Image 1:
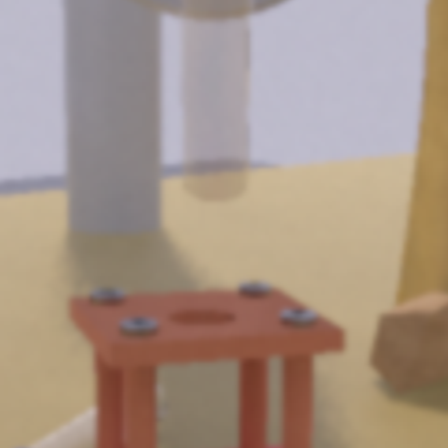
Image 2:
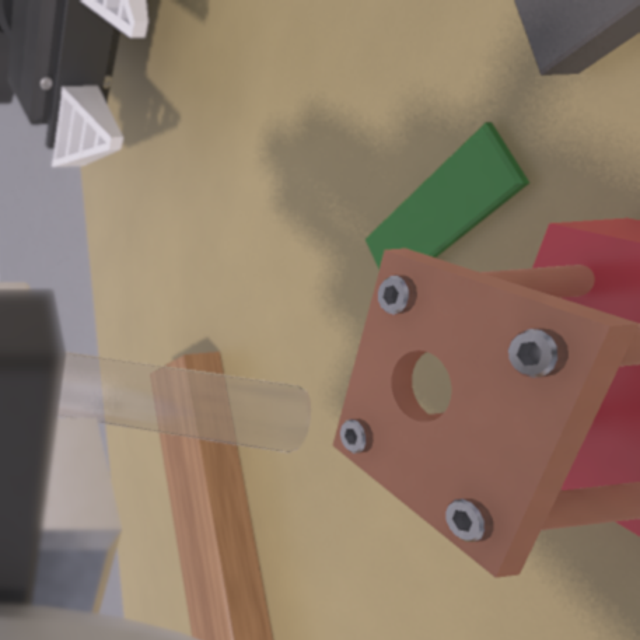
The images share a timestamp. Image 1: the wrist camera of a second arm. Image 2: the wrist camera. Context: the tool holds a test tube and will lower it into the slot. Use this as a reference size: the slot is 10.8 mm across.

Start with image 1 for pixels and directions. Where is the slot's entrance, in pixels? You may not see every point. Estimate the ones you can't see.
[201, 317]

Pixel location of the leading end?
[215, 188]

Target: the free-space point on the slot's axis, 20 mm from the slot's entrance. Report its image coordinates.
[201, 190]

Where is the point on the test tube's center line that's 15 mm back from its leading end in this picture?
[215, 98]

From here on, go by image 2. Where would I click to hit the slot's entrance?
[419, 386]

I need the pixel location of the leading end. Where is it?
[298, 420]

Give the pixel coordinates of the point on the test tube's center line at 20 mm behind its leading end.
[158, 398]

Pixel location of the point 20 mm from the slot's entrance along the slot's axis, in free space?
[294, 397]

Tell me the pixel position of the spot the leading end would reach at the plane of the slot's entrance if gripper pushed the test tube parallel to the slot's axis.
[424, 407]

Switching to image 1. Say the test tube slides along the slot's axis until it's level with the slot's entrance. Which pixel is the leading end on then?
[214, 314]

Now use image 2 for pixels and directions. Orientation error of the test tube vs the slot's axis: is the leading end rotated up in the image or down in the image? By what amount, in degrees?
Down, 15°

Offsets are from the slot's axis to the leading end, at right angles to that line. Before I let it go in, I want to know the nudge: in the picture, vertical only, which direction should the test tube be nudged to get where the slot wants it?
Up

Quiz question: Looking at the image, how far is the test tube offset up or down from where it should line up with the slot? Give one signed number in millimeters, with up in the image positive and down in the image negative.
-3.3 mm

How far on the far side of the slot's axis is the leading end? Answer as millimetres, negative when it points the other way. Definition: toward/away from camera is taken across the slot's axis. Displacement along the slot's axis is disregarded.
-0.2

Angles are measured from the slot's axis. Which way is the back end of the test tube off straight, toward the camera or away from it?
Away from the camera, by 14°.

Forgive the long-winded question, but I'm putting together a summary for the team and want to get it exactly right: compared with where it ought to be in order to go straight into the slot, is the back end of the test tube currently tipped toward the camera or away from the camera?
Away
